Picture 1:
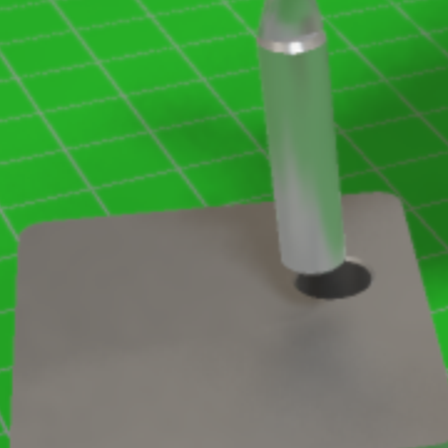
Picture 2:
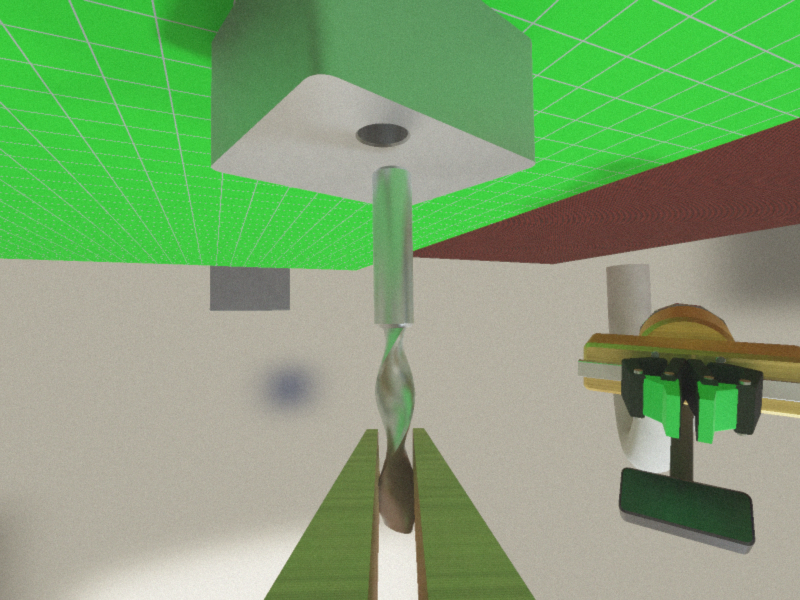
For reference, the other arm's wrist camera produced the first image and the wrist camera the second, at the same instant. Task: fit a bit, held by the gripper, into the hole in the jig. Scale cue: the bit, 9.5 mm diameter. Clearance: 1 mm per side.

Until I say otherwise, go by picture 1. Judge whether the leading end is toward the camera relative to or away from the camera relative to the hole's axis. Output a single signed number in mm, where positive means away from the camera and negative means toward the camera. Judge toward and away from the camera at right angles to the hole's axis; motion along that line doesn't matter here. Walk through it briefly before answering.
Picture 1: leading end at (314, 261), hole at (333, 276)
Picture 2: leading end at (391, 171), hole at (382, 136)
Let g be the gap along the axis, d the offset away from picture 1's camera, and s the offset to the right in picture 1
s ≈ -2.7 mm
In picture 1 it looks 2.5 mm out along the axis: 0.84 g + 0.54 d = 2.5
In picture 2 it looks 7.9 mm out along the axis: 0.91 g - 0.27 d - 0.3 s = 7.9
Solving: g = 6.3 mm, d = -5.1 mm
Answer: -5.1
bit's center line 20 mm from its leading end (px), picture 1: (302, 143)
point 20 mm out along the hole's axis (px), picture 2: (384, 222)
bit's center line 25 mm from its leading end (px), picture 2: (393, 274)
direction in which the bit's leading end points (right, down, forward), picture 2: [-0.02, -1.00, 0.04]
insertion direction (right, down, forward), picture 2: [-0.02, -1.00, 0.04]
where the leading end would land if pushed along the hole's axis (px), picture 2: (391, 145)
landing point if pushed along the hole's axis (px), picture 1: (317, 296)
